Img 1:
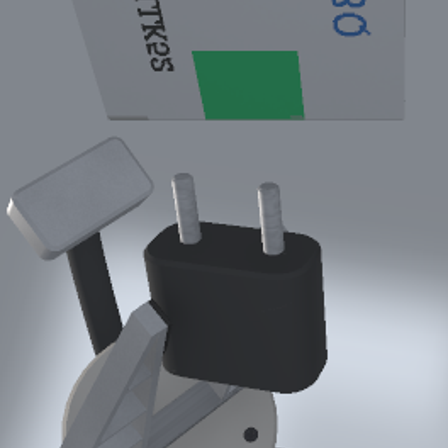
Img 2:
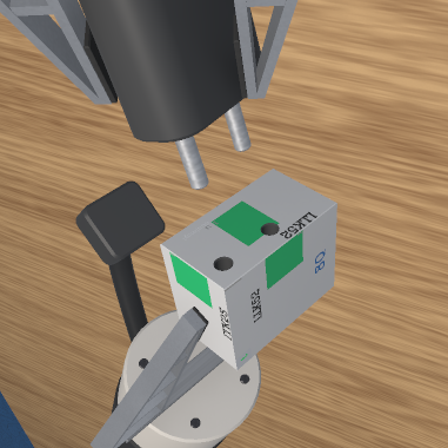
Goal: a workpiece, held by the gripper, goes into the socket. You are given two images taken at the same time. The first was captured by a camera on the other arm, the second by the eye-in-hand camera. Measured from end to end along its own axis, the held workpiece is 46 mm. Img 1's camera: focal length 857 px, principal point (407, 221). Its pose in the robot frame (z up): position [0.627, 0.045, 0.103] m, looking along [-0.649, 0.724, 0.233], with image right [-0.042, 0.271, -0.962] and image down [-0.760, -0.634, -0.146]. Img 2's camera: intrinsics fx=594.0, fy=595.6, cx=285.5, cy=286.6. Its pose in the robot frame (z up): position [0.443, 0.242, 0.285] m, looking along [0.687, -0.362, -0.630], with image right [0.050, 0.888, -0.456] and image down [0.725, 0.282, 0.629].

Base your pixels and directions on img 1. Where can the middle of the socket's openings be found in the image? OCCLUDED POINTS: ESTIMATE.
(227, 52)

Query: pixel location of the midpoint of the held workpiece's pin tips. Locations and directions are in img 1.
(224, 181)

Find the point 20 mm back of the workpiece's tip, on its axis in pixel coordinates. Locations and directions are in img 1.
(234, 264)

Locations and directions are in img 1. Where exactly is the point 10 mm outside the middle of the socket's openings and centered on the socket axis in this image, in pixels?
(234, 98)

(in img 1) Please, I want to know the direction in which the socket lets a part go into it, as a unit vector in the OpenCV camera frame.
[0.00, -0.72, -0.70]

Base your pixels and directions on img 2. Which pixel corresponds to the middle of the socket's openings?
(247, 245)

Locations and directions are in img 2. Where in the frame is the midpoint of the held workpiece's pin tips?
(223, 166)

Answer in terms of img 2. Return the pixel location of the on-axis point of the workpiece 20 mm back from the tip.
(197, 87)

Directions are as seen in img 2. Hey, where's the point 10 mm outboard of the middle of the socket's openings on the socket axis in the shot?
(244, 219)

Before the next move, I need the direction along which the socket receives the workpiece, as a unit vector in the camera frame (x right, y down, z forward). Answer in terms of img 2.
[0.03, 0.67, 0.74]

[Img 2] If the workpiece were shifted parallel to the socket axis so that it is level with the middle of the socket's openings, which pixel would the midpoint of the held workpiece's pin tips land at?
(234, 255)

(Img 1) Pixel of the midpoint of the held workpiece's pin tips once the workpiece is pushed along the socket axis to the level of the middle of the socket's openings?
(199, 53)

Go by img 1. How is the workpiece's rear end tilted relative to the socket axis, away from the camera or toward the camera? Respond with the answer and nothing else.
toward

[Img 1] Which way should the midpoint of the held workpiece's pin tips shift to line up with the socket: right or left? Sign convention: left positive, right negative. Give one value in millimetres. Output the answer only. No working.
-4.8

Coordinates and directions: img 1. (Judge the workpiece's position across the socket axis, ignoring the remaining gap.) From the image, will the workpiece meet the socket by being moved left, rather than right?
No

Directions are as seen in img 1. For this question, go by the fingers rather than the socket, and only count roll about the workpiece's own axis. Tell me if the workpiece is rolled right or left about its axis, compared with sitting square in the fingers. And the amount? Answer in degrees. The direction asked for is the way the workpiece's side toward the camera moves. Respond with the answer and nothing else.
31 degrees right

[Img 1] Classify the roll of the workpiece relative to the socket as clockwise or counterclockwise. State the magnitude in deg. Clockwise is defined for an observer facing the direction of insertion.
14 degrees counterclockwise

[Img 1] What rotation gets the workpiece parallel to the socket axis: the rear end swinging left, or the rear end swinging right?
right
